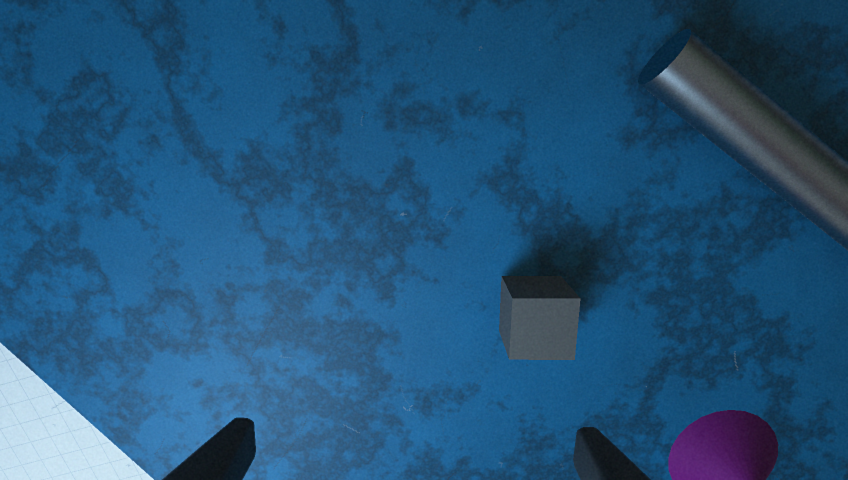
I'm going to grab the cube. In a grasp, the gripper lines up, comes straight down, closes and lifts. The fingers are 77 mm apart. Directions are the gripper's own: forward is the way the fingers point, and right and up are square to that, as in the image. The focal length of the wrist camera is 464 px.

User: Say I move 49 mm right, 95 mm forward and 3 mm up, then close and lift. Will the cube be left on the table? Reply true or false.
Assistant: false

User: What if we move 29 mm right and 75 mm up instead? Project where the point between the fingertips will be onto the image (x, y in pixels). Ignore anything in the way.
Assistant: (570, 125)

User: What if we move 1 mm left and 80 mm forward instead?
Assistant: (417, 309)

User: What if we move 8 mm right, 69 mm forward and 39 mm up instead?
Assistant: (442, 223)
